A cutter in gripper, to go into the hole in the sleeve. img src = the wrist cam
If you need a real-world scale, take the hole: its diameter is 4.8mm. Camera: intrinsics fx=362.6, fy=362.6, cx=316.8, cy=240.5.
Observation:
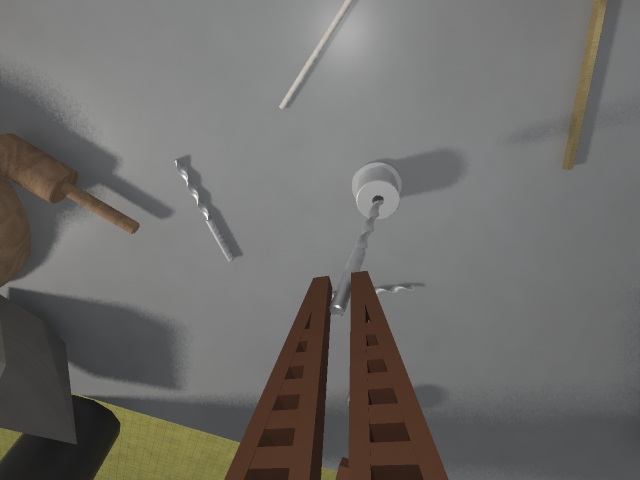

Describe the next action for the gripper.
Tilt the cutter's rear end 13 deg right, pivoting on its leading end. Shift the cutter 6 mm farther from the camera. Then guide it straight in.
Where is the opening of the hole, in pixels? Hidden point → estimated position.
(378, 200)
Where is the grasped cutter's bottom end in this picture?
(378, 202)
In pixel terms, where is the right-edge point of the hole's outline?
(384, 199)
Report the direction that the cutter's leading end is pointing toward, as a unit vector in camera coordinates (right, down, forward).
[0.31, -0.55, 0.77]
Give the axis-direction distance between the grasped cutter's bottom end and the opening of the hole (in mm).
15
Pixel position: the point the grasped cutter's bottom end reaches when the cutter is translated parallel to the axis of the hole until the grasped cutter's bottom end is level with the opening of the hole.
(376, 186)
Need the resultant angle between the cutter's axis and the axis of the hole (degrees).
14
